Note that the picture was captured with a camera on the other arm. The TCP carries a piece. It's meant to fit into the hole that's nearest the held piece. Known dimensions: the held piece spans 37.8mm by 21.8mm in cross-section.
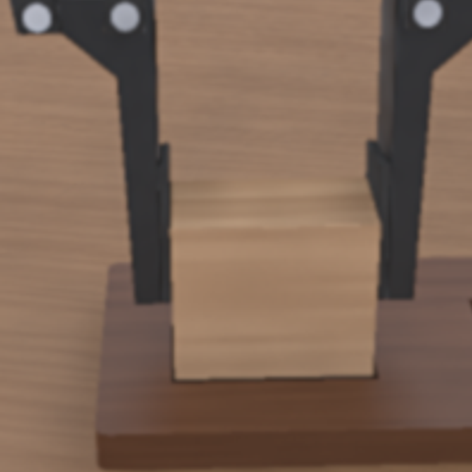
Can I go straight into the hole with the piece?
Yes. It's lined up and straight, so guide it straight in.
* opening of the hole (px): (271, 350)
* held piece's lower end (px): (270, 349)
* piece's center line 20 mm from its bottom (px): (271, 258)
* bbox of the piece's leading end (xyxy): [174, 320, 372, 379]
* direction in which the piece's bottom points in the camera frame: [0.01, 0.86, 0.51]
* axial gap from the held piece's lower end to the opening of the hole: 0.2 mm
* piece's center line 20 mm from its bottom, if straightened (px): (271, 257)
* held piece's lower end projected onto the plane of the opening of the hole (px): (270, 350)
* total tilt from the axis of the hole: 0°
